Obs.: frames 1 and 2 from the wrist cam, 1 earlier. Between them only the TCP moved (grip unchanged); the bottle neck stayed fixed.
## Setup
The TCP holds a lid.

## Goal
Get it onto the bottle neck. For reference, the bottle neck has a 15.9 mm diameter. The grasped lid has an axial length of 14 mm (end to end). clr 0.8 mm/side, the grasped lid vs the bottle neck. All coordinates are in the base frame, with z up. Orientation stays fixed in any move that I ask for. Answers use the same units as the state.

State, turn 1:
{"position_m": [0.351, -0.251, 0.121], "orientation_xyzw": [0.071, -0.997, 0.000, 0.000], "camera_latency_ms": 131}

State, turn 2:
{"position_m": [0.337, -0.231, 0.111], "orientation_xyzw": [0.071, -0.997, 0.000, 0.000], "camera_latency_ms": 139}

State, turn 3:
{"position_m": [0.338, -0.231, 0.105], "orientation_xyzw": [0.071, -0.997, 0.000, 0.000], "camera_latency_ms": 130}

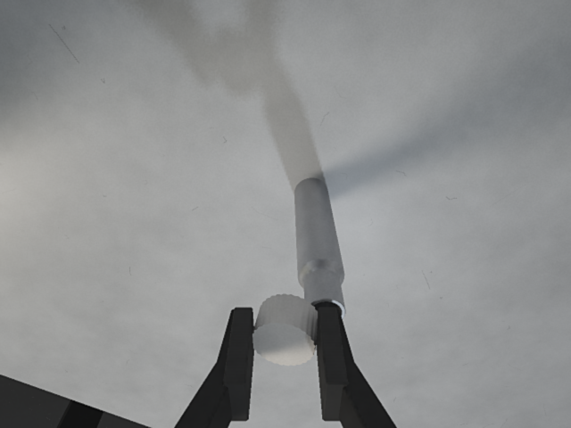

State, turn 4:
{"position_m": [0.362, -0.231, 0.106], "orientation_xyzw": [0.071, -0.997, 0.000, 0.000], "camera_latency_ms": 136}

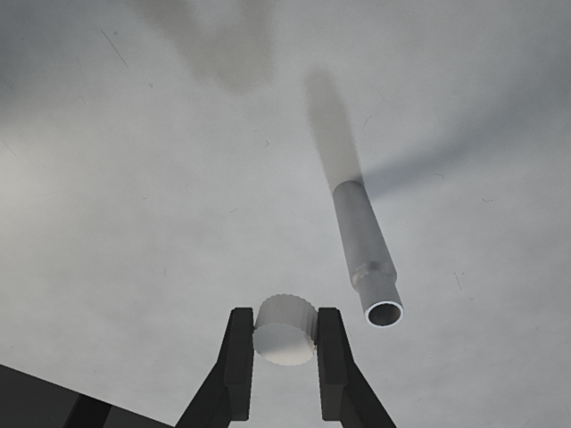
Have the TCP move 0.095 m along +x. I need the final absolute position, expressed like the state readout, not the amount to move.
[0.457, -0.231, 0.106]
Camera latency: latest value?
136 ms
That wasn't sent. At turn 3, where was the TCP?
[0.338, -0.231, 0.105]
